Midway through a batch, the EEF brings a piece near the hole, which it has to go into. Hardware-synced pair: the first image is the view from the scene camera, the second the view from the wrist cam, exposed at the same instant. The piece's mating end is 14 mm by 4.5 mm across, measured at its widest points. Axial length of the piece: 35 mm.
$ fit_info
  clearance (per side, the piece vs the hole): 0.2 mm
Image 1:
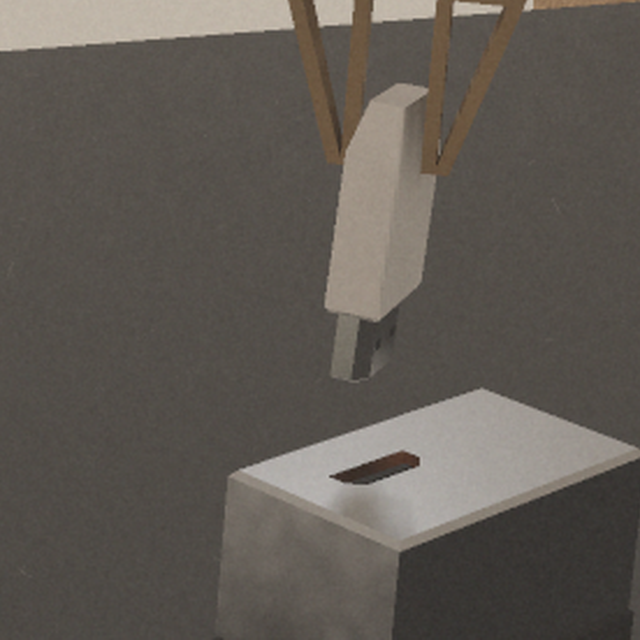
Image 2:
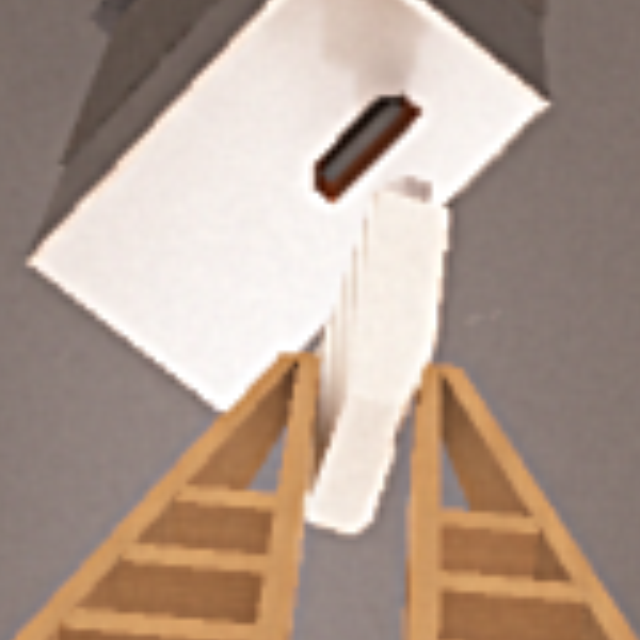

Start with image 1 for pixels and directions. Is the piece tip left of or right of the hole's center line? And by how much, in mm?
left, 3.3 mm

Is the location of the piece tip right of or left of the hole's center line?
left

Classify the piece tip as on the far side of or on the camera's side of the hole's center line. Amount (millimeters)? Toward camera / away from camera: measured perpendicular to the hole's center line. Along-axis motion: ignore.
far side, 3.3 mm

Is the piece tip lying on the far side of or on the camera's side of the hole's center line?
far side
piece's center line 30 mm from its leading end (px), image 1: [396, 136]
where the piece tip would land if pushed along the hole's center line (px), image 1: [355, 456]
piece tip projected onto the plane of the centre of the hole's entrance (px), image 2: [392, 176]
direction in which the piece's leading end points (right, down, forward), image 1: [-0.13, 0.97, 0.18]
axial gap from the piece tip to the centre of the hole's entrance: 12.2 mm
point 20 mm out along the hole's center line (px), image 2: [351, 244]

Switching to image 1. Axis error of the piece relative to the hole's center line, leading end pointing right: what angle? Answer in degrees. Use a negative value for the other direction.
-3

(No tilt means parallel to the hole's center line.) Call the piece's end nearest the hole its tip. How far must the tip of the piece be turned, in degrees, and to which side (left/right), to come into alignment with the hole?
3 degrees, right
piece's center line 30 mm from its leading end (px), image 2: [359, 424]
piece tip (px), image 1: [363, 366]
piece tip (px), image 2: [388, 235]

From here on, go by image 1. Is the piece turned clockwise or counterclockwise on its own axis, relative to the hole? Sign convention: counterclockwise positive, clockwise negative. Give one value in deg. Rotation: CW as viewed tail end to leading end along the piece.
24

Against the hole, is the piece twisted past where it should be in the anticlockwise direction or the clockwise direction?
anticlockwise
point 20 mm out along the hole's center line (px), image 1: [394, 318]
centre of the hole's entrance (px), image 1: [380, 469]
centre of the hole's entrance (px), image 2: [361, 145]

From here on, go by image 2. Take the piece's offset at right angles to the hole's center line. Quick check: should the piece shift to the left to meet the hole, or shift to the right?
It should shift to the left.

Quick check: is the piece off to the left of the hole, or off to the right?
It's off to the right.
